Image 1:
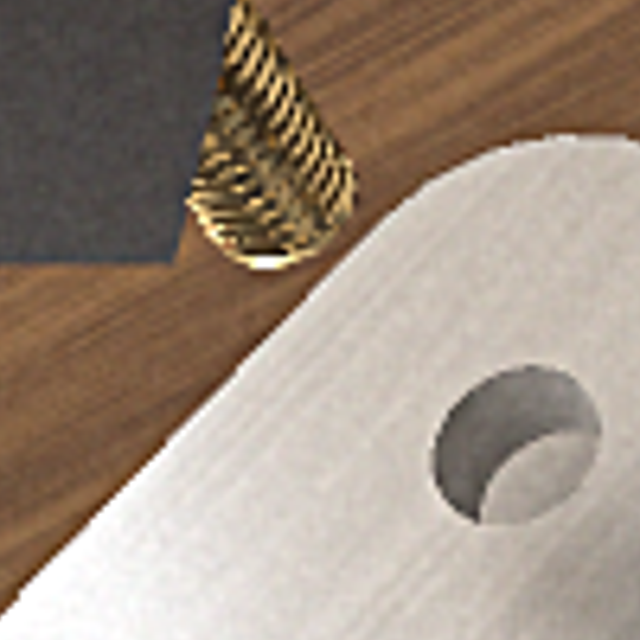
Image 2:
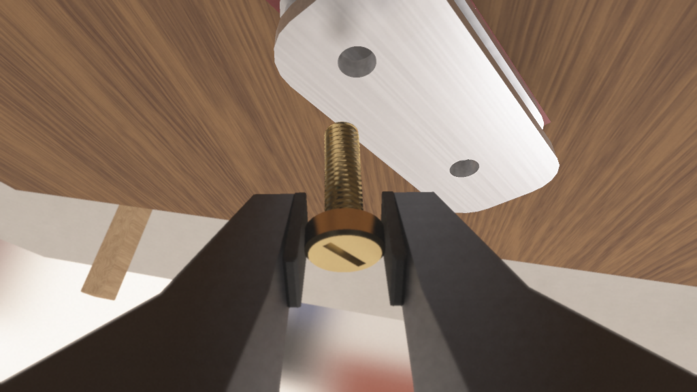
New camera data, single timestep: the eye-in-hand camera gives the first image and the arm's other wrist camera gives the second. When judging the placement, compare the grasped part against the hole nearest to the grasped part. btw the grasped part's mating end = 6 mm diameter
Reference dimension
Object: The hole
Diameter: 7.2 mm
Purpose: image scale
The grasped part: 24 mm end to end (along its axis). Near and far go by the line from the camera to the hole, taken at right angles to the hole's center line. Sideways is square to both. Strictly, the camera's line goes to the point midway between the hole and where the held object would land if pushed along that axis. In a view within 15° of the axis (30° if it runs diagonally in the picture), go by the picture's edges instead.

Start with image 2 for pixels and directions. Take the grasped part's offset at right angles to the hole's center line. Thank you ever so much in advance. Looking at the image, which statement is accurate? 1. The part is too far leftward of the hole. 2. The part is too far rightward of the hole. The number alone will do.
1

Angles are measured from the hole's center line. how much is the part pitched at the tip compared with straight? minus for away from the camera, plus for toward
-3°

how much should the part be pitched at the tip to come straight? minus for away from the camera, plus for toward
+3°

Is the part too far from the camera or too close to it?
Too far from the camera, by 3.4 mm.

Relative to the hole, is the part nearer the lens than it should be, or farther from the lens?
Farther

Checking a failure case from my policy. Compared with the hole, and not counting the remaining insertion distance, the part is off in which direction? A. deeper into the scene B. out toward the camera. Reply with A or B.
A
